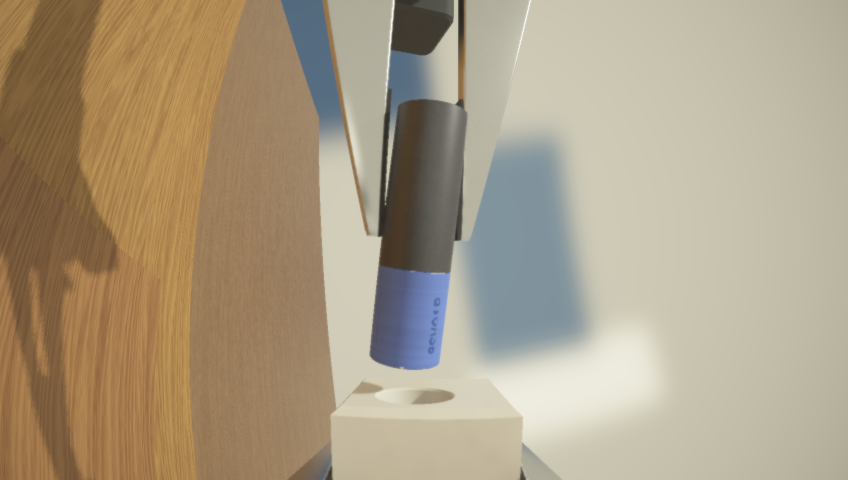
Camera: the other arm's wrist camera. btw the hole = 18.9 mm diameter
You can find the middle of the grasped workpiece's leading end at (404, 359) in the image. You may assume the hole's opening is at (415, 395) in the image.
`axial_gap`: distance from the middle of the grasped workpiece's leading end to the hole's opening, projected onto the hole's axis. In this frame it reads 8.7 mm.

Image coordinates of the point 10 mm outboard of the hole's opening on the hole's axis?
(415, 356)
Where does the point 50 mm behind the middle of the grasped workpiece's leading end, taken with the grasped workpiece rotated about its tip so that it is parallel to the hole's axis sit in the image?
(407, 173)
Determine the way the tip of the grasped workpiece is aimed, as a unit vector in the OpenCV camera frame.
[-0.11, 0.99, 0.00]
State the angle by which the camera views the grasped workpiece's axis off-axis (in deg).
73°
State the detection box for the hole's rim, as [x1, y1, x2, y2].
[377, 387, 452, 403]
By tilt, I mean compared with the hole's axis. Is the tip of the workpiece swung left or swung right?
It's swung left.
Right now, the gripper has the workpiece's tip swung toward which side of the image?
Left
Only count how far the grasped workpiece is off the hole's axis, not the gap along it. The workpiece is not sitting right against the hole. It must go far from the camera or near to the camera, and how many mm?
Near to the camera, by 4.4 mm.
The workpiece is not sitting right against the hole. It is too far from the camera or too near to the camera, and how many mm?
Too far from the camera, by 4.4 mm.
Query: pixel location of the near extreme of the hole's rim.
(415, 403)
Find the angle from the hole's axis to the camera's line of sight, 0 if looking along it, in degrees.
78°
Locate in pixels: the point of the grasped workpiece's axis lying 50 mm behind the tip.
(426, 166)
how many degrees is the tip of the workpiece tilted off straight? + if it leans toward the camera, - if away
-10°
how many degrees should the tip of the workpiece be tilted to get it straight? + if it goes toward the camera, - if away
+10°
